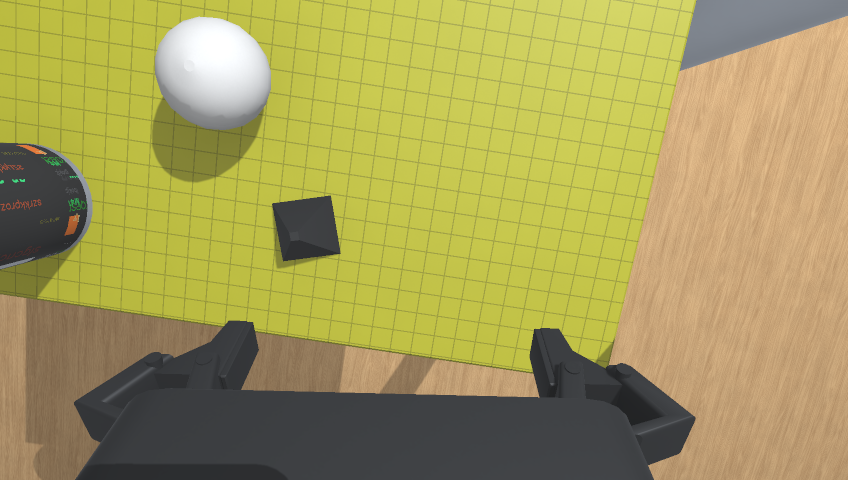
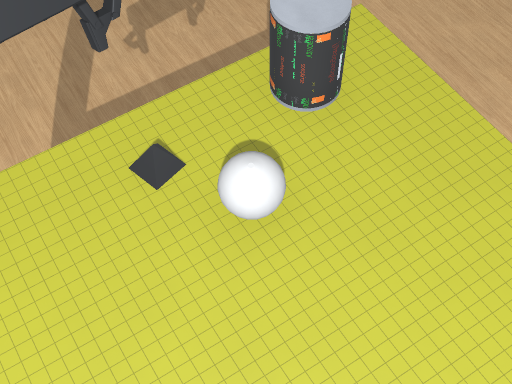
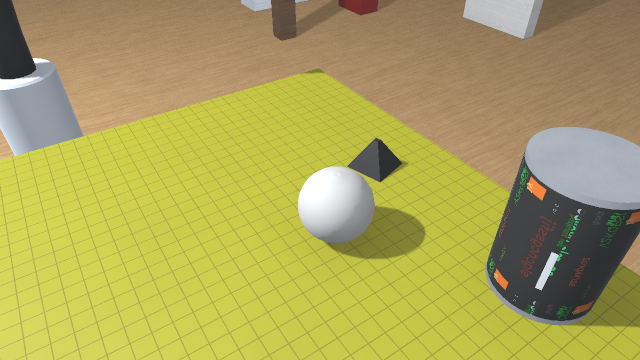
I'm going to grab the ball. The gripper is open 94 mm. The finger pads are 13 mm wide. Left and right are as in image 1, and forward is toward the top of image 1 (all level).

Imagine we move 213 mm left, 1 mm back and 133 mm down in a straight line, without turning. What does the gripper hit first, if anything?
The can
